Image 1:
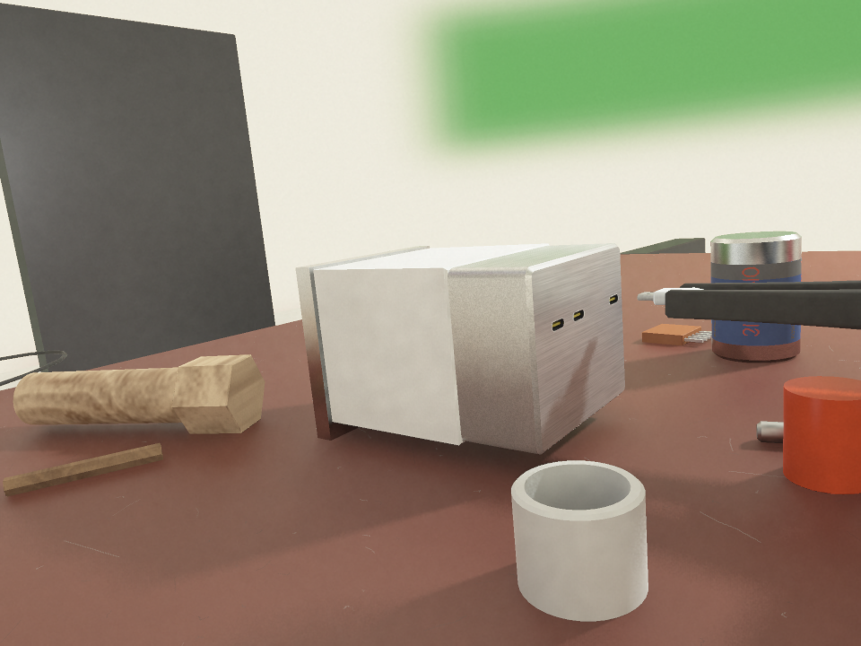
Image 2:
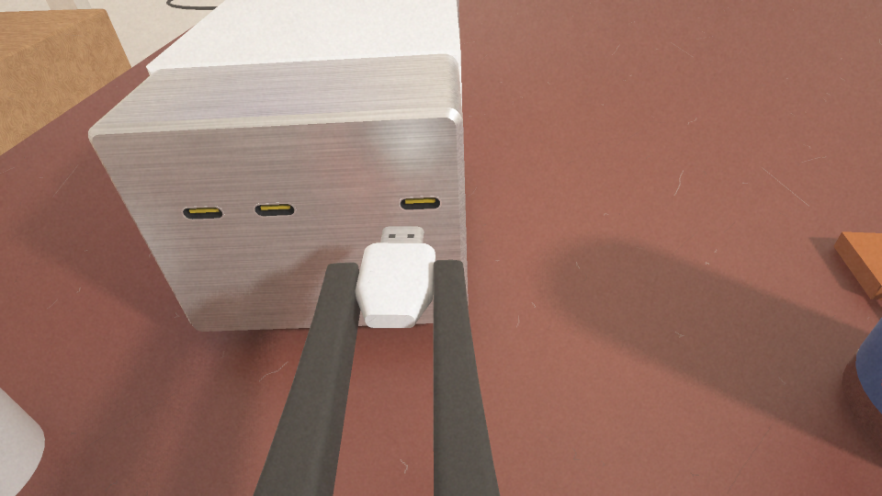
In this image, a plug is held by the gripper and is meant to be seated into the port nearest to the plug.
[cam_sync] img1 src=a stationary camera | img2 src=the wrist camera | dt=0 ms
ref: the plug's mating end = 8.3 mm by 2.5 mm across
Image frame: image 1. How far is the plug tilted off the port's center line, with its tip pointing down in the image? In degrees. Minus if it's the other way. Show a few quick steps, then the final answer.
Tip at [641, 296]
10 mm back along its center line: [667, 296]
If it were straight, that would be at [667, 296]
The difference has a component of 0.2 px up in the image
At about 2.69 px/mm, that's 0.2 / 2.69 = 0.1 mm
Its back end leans asin(0.1 / 10) = 1° that way, so its tip points down in the image
So: 1
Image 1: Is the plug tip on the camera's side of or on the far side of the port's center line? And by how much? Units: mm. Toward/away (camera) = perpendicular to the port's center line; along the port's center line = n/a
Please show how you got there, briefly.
Image 1: tip at [641, 296], port at [613, 299]
Image 2: tip at [403, 230], port at [420, 203]
Let g be the gap along the axis, d the offset away from image 1's camera, and s the offset downward in image 1
s ≈ -1.4 mm
In image 1 it looks 10.1 mm out along the axis: 0.93 g + 0.37 d = 10.1
In image 2 it looks -3.1 mm across the axis (right is positive): 1.0 d - 0.05 s = -3.1
Solving: g = 12.1 mm, d = -3.2 mm
So: 3.2 mm to the camera's side
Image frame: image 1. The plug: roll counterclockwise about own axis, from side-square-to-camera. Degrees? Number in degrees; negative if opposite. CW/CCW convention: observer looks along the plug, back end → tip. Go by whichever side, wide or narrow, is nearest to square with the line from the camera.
8
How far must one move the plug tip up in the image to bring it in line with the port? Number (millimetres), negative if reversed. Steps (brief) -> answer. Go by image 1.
Tip at [641, 296], port at [613, 299]
Gap along the axis ≈ 12.1 mm
Pushed straight in, it lands at [610, 295]
Its miss has a component of 3.6 px up in the image
Scale that way ≈ 2.54 px/mm
Offset = 3.6 / 2.54 = 1.4 mm
So: -1.4
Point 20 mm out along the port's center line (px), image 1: [664, 300]
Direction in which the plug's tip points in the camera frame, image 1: [-0.77, -0.03, 0.63]
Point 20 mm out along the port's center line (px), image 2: [416, 263]
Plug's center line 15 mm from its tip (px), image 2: [395, 281]
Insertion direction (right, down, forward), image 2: [0.00, -0.64, 0.77]
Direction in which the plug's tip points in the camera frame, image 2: [0.03, -0.63, 0.77]
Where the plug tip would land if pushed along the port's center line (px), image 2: [406, 196]
